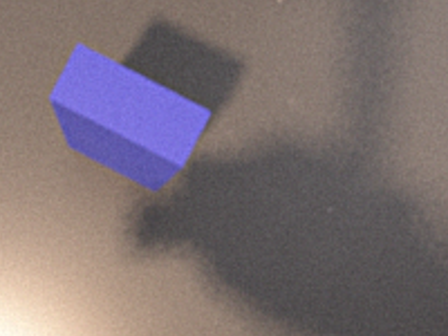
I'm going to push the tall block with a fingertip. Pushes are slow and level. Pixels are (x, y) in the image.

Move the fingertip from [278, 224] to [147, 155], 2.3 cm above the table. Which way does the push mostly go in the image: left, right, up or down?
left

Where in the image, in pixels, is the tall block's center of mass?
[124, 133]

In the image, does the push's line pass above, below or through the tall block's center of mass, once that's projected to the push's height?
Through it

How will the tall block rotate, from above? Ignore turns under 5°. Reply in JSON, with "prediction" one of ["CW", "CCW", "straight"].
{"prediction": "straight"}
